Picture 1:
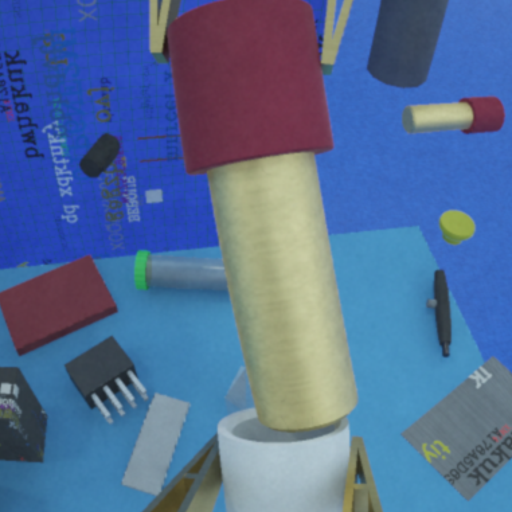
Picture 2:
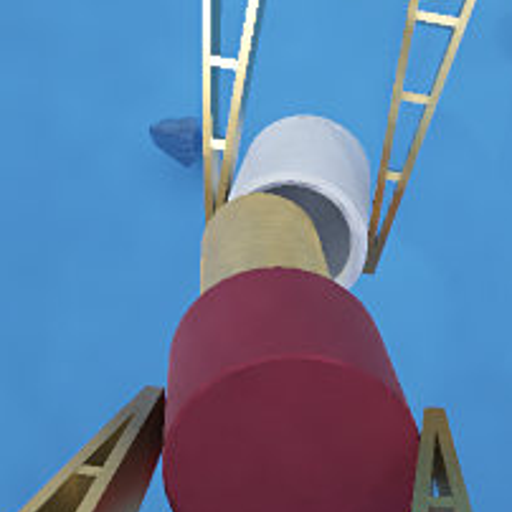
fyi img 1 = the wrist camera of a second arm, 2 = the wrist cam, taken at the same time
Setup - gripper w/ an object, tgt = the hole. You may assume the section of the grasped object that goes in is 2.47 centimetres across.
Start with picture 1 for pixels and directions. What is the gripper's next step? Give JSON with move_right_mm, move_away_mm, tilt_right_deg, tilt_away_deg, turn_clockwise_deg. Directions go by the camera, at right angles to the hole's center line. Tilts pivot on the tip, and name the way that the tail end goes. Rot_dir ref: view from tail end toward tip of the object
{"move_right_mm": -6.5, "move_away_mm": -0.1, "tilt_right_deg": 9, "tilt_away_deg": 5, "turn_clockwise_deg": 0}
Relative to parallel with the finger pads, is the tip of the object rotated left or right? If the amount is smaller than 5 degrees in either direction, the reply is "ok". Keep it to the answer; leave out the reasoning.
Right
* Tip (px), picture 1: x=309, y=412
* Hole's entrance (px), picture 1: x=282, y=423
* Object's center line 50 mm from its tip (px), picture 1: x=268, y=207
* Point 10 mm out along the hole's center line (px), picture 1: x=280, y=383
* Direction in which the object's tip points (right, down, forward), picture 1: [0.16, 0.98, 0.10]
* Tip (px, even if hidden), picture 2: x=260, y=248
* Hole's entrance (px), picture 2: x=291, y=243
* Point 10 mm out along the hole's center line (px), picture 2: x=287, y=262
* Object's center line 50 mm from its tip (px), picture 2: x=273, y=342
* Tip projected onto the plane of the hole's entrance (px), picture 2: x=261, y=243
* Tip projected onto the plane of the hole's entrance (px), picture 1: x=309, y=421
